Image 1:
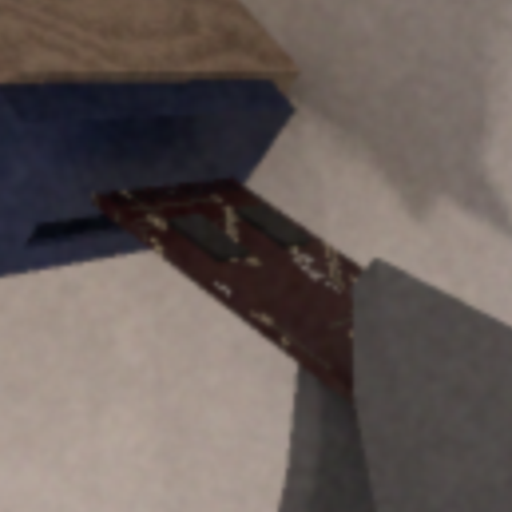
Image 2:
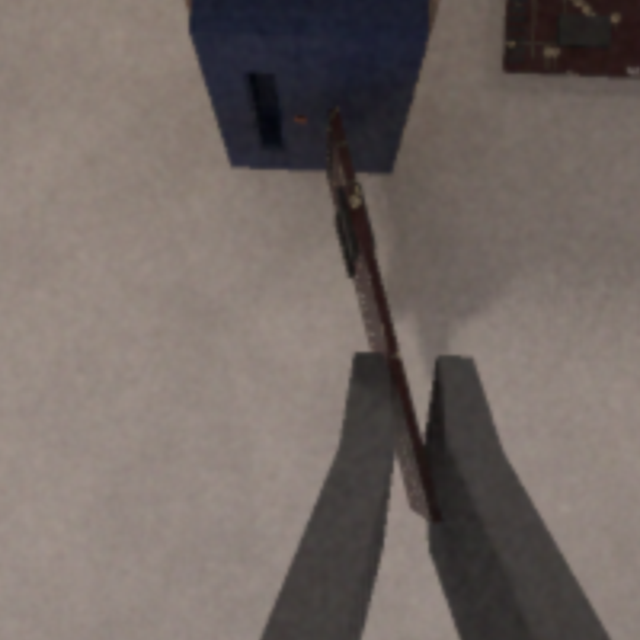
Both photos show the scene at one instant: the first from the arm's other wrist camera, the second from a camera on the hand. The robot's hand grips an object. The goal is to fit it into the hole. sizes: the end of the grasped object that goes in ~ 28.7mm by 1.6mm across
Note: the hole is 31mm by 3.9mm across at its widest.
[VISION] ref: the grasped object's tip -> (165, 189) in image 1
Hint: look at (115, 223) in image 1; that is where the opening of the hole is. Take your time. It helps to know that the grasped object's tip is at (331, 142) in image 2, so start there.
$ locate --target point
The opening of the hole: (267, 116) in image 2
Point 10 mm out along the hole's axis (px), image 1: (151, 271)
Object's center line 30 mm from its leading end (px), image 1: (312, 295)
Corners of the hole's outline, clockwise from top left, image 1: (39, 226), (190, 205), (180, 221), (28, 245)
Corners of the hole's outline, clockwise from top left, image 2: (247, 74), (274, 75), (283, 150), (261, 149)
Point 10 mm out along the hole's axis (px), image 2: (264, 178)
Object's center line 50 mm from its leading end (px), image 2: (407, 444)
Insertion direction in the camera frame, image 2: [0.04, -1.00, 0.04]
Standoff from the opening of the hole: 3.1 mm
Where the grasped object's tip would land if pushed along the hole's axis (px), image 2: (332, 123)
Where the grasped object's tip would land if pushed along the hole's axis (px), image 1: (154, 174)
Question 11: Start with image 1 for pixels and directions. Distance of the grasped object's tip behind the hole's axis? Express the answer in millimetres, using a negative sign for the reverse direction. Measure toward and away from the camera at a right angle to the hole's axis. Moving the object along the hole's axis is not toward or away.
-5.0
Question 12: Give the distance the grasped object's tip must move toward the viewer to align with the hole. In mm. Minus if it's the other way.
-5.0
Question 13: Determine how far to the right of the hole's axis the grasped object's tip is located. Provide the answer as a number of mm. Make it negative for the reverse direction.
9.2
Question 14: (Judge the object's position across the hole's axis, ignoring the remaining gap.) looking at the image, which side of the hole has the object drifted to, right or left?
right
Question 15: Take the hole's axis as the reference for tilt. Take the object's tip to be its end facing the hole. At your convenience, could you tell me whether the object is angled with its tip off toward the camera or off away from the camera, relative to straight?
Away
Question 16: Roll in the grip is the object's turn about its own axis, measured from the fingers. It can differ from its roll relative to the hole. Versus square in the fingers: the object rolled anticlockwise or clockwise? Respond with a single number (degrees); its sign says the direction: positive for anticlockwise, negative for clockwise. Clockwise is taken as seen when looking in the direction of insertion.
0
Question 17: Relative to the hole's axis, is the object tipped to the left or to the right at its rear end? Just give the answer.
Right
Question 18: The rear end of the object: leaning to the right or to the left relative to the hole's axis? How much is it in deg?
Right, 12°
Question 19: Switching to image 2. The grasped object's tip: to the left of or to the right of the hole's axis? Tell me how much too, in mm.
Right, 10.4 mm
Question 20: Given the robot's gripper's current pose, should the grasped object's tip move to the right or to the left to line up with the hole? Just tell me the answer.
Left
